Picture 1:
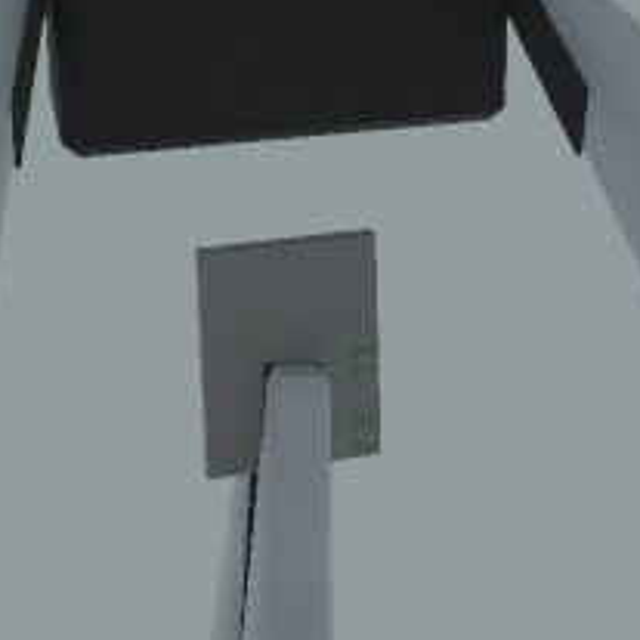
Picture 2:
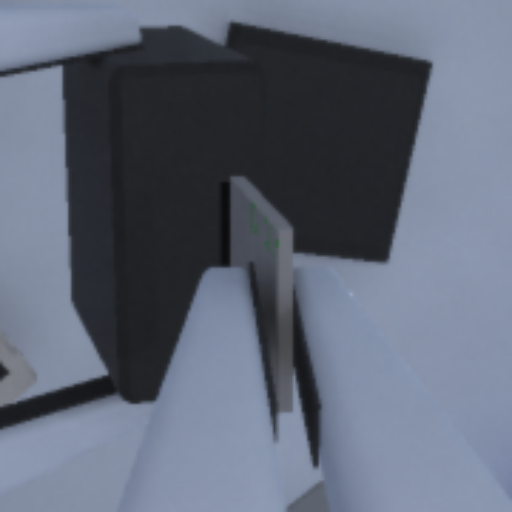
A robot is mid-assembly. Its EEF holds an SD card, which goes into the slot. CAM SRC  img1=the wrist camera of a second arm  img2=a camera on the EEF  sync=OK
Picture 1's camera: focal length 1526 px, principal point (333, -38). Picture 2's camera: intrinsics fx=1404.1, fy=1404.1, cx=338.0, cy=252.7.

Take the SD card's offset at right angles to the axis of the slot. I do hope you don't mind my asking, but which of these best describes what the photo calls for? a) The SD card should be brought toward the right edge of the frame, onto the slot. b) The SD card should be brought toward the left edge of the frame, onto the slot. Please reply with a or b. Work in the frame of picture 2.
a
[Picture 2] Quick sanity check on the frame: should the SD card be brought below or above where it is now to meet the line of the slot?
Below
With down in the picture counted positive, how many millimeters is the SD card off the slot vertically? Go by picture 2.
-5.5 mm
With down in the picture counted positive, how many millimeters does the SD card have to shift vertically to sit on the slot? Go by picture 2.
5.5 mm
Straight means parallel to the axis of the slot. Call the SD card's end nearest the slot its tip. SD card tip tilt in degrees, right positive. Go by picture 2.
4
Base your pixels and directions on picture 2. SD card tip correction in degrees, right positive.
-4
